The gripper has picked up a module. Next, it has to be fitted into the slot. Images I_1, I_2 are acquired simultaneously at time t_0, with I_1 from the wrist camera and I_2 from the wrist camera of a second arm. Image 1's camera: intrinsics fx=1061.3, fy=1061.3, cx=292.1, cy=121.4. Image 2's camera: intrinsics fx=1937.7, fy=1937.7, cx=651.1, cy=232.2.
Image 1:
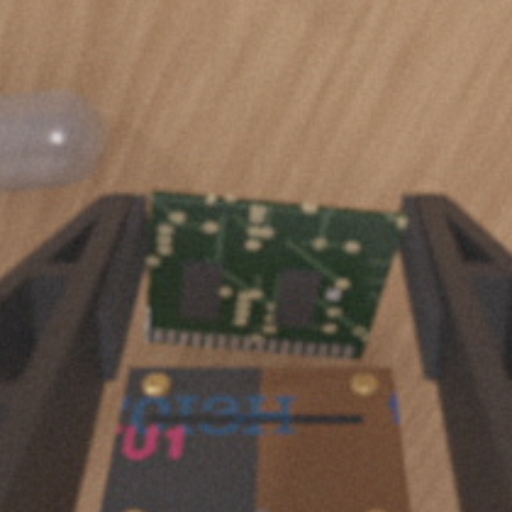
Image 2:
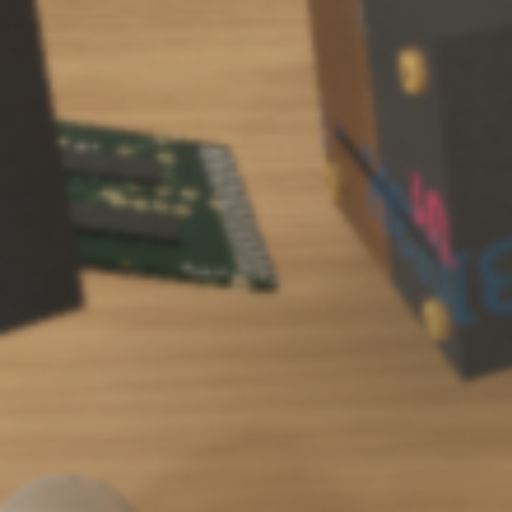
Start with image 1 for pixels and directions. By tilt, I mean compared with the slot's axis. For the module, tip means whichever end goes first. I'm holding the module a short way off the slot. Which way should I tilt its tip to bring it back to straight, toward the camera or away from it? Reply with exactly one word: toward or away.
toward

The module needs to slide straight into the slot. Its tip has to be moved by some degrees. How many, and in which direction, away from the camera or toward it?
21 degrees, toward the camera.

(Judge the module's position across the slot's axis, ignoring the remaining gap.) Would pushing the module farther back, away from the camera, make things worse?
No

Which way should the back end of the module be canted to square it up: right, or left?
It should be canted left.

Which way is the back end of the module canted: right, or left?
It's canted right.

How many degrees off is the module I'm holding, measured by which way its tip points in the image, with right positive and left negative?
-6°
